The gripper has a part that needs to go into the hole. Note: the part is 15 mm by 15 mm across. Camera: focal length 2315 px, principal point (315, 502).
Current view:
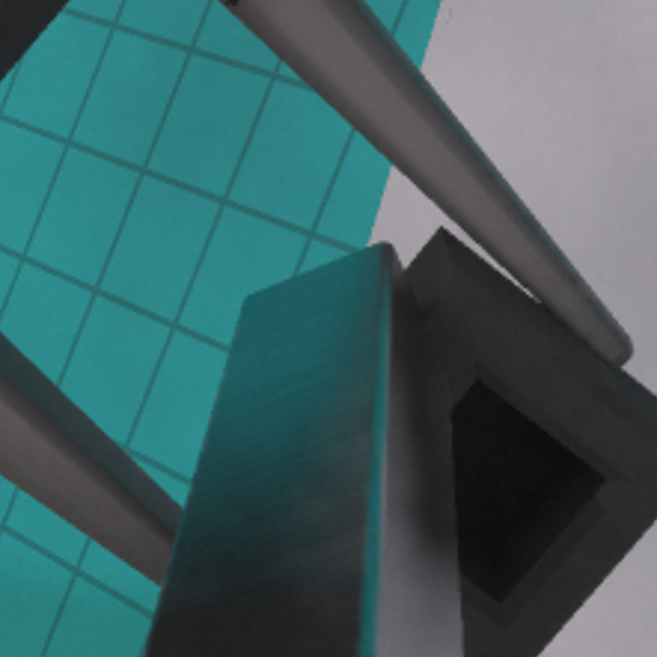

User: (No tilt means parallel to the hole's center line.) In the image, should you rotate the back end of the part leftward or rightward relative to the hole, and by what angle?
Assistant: Rightward, 2°
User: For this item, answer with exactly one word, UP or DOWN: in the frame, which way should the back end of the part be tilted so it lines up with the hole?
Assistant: UP
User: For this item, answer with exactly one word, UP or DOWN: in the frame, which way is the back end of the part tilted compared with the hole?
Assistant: DOWN
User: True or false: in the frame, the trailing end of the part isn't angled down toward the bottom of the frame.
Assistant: False
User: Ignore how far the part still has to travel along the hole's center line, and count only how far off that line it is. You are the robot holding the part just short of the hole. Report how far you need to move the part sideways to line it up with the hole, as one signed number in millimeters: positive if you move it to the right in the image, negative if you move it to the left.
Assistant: +13.6 mm
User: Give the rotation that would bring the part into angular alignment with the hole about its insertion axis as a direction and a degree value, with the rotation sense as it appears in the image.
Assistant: anticlockwise 29 deg
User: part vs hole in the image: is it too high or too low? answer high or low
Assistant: high
